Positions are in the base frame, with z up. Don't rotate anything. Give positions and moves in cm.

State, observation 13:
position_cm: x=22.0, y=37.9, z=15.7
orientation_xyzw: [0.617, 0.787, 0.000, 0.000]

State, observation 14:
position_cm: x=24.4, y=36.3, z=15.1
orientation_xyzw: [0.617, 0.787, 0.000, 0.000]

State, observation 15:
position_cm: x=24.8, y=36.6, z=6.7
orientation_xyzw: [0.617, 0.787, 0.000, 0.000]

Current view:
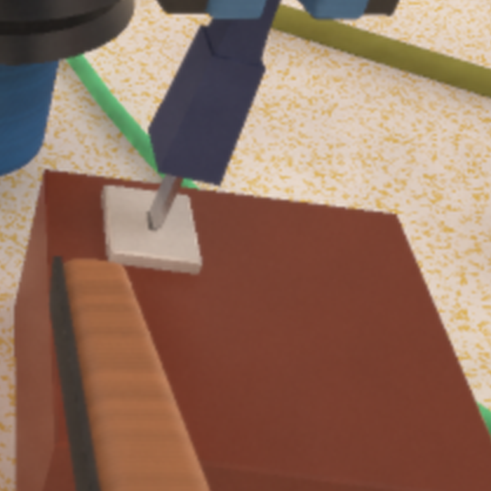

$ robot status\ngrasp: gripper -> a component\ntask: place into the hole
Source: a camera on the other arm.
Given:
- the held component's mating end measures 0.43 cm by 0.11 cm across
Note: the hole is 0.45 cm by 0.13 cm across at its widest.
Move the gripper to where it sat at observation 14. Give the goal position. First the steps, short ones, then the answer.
Now at x=24.8, y=36.6, z=6.7
Move by x=-0.4, y=-0.3, z=8.4
x: 24.8 - 0.4 = 24.4
y: 36.6 - 0.3 = 36.3
z: 6.7 + 8.4 = 15.1
So: x=24.4, y=36.3, z=15.1

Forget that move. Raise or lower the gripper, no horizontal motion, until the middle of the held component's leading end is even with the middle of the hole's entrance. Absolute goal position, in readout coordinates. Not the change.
x=24.8, y=36.6, z=6.6
